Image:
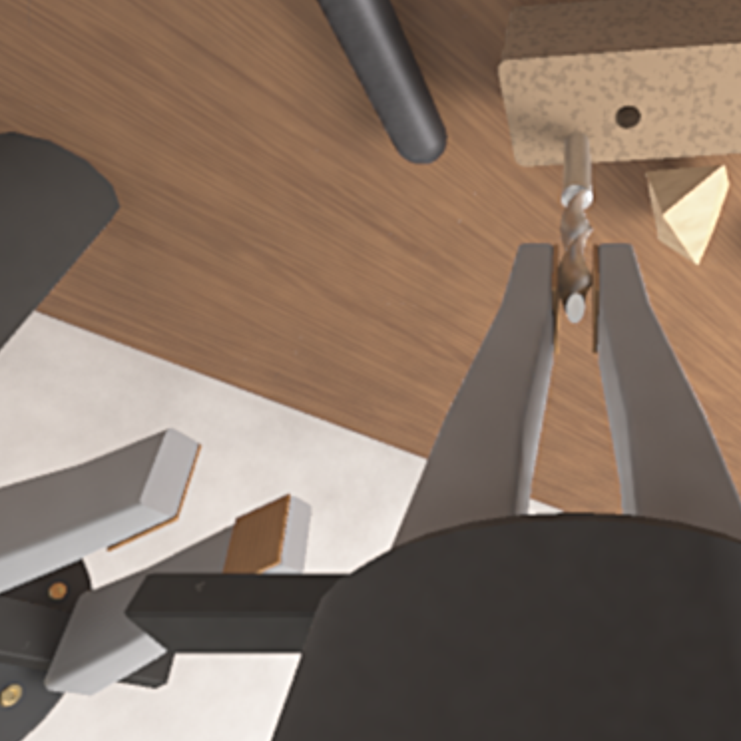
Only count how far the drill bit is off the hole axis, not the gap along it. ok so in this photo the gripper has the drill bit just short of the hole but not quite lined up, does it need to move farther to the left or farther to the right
farther to the right

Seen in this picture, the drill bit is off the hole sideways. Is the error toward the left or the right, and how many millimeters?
Toward the left, 20.4 mm

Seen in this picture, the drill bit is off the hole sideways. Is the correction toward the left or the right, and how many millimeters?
Toward the right, 20.4 mm

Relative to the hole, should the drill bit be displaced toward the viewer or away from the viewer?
Toward the viewer

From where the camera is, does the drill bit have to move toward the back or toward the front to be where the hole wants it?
front

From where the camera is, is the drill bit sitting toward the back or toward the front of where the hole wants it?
back

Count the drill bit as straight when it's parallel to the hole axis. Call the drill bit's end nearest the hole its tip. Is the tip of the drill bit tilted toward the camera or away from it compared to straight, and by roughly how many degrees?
Away from the camera, 9°
